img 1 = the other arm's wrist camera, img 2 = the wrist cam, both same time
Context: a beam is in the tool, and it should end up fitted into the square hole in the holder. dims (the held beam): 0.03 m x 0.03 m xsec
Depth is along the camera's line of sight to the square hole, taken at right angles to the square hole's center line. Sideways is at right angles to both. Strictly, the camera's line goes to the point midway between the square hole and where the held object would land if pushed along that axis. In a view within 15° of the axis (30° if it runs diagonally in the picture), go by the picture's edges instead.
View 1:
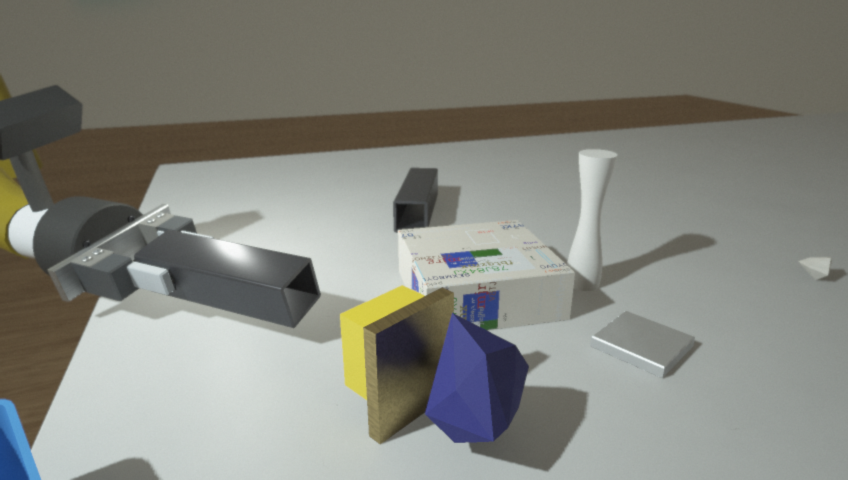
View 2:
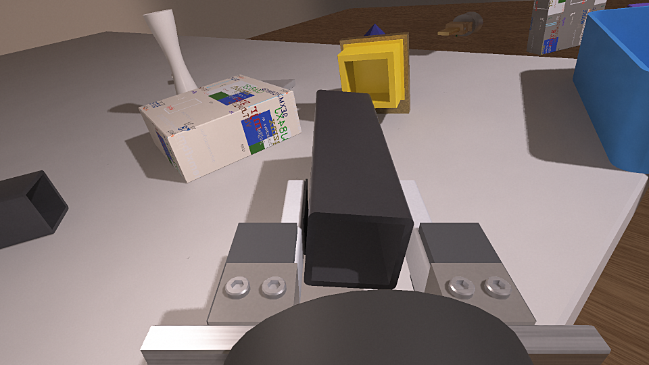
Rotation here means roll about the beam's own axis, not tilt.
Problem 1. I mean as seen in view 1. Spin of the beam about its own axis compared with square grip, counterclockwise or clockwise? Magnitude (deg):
5 deg counterclockwise
